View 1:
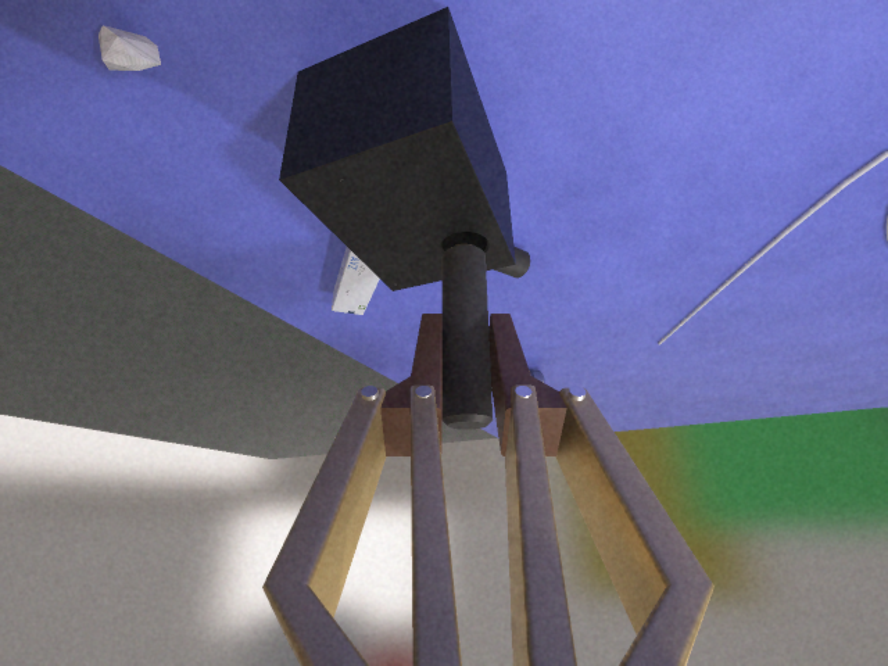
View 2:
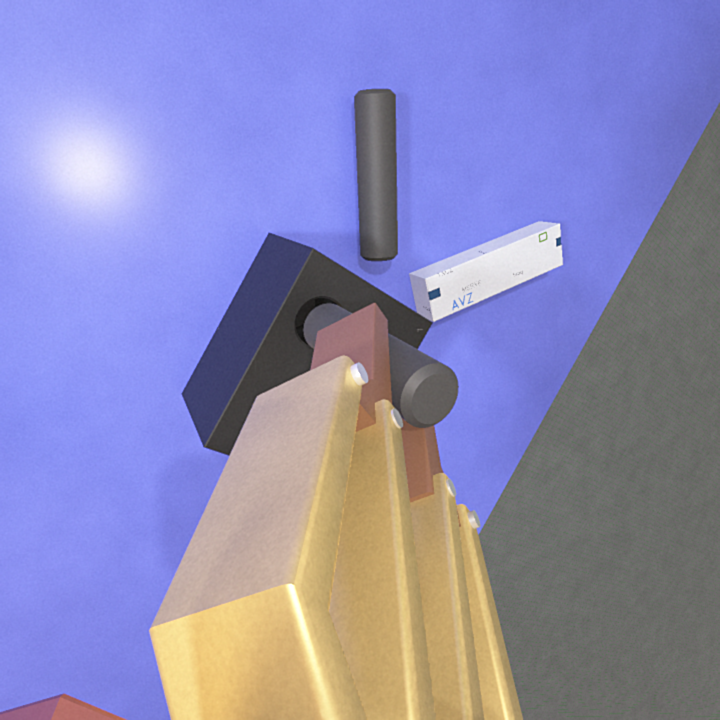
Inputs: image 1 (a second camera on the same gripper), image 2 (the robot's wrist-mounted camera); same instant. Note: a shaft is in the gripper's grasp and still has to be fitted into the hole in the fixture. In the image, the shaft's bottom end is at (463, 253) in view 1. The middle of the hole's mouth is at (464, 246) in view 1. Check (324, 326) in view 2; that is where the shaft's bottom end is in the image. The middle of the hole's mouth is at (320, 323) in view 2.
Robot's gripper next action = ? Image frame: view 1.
It's lined up and straight, so push it straight in.
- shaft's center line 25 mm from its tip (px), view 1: (464, 307)
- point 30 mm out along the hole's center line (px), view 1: (467, 311)
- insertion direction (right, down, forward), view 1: [-0.02, -0.91, 0.41]
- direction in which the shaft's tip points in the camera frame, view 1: [0.00, -0.92, 0.40]
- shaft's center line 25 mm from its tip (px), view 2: (354, 346)
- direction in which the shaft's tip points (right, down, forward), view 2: [-0.45, -0.31, 0.84]
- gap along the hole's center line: 0.0032 m
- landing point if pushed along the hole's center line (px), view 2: (321, 324)
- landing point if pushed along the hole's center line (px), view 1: (463, 246)
